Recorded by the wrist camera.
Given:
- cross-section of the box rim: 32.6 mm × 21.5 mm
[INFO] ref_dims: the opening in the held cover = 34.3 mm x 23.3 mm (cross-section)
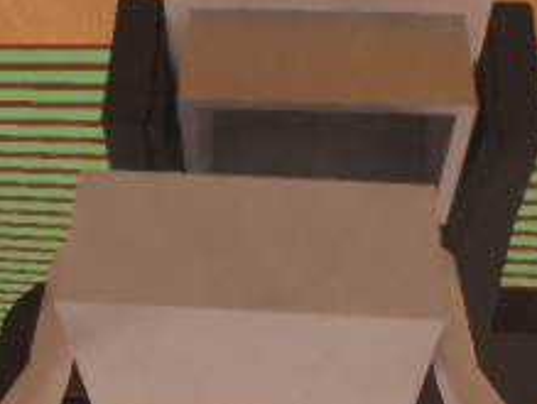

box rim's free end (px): [322, 166]
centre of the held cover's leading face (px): [257, 244]
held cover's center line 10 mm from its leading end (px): [252, 318]
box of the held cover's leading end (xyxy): [81, 166, 436, 307]
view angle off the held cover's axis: 57°
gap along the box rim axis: 8.0 mm
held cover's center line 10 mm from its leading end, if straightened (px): [253, 317]

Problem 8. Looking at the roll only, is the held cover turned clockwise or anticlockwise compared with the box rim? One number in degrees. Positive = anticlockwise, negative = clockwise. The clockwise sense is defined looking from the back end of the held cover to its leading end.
-1

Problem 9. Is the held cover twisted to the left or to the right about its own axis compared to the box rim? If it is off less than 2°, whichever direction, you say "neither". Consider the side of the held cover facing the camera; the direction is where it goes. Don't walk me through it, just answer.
neither

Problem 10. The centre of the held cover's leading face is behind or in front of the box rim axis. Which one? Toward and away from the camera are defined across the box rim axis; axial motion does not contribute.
behind

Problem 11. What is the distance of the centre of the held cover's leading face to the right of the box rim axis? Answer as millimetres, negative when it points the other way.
-7.4

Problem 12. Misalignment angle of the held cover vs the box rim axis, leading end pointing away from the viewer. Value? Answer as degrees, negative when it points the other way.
-1
